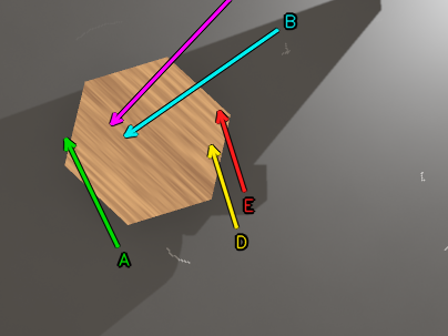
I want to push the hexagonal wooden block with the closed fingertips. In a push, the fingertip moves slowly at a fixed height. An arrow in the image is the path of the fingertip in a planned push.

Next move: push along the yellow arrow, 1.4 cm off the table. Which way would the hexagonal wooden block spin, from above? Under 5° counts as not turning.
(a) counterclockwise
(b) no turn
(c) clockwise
a
